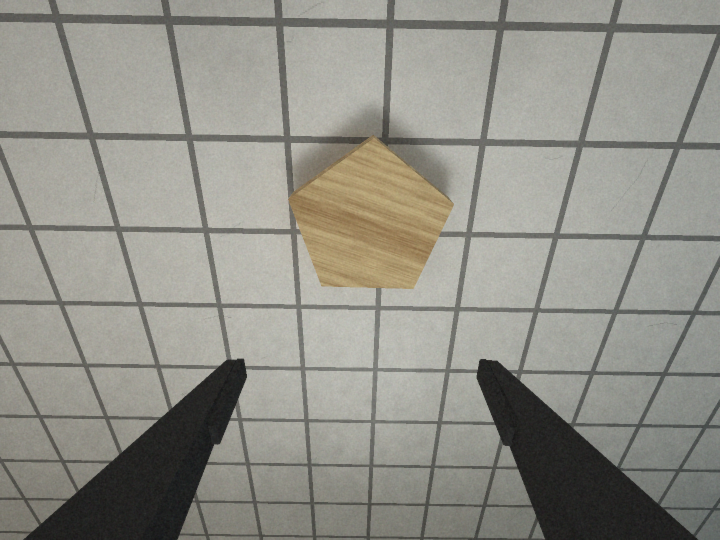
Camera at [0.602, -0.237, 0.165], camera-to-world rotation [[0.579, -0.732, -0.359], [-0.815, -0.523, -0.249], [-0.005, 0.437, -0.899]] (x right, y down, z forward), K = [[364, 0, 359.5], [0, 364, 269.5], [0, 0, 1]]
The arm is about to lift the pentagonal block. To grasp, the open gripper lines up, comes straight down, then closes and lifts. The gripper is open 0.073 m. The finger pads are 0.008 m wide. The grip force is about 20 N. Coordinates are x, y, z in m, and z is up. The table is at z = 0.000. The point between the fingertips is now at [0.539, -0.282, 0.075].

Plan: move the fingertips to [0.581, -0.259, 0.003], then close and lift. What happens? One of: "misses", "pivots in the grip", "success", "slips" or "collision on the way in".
slips

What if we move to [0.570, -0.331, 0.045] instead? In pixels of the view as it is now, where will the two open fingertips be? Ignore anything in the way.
[415, 320] and [602, 320]

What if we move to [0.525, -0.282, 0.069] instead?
[232, 381] and [445, 381]

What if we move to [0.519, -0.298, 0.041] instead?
[280, 359] and [450, 359]

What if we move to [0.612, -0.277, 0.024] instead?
[367, 137] and [567, 137]

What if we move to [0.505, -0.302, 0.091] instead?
[238, 493] and [464, 494]

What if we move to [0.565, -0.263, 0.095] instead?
[198, 313] and [519, 313]

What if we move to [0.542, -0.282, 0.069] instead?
[256, 348] and [479, 348]

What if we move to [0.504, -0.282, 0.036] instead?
[235, 356] and [398, 357]
